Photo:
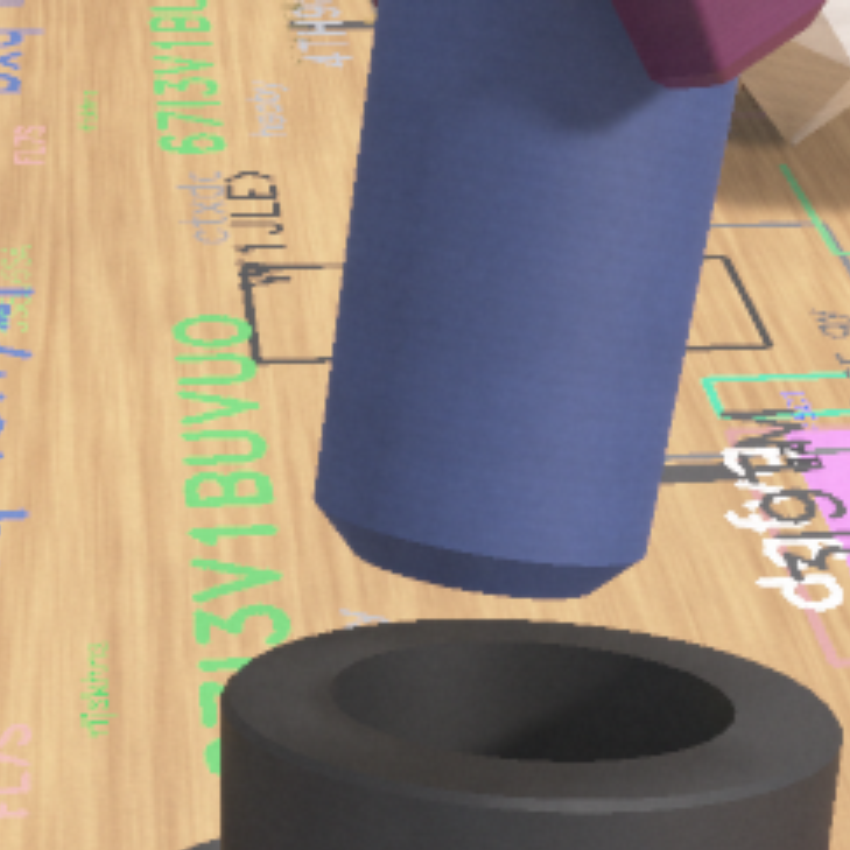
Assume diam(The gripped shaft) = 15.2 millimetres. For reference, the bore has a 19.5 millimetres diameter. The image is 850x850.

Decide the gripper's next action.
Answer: Tilt the gripped shaft's rear end 6.3° left and 2.1° to the near side, pivoting on its tip. Move the gripped shaft 3.1 mm right and 2.3 mm to the far side. Then guide it straight in.
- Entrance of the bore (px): (532, 695)
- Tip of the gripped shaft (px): (473, 567)
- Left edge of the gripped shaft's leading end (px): (352, 546)
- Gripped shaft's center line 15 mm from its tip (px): (529, 223)
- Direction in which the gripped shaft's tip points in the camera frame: [-0.17, 0.93, 0.33]
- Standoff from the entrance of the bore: 6.6 mm
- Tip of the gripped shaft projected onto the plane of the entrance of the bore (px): (467, 706)
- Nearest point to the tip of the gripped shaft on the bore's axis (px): (541, 559)
